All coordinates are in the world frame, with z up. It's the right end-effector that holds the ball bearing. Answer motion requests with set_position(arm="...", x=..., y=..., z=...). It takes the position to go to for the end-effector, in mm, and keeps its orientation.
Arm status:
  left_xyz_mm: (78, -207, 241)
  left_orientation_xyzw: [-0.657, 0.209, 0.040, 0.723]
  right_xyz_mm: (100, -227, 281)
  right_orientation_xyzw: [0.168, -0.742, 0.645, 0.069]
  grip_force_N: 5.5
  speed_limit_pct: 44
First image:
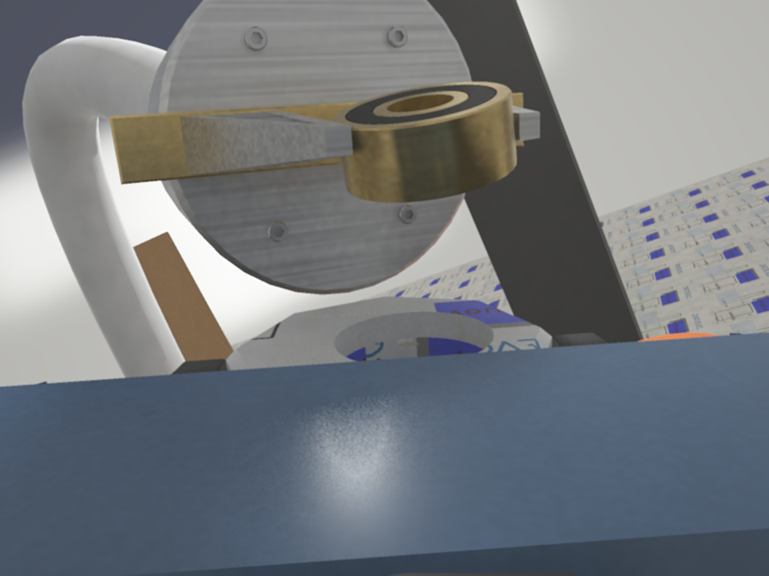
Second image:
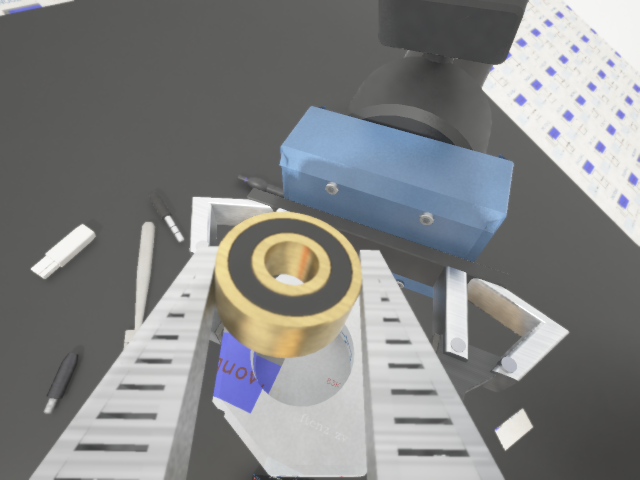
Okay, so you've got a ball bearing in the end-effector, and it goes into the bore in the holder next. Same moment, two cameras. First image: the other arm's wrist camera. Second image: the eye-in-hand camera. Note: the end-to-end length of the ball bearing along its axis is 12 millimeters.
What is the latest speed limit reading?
44%
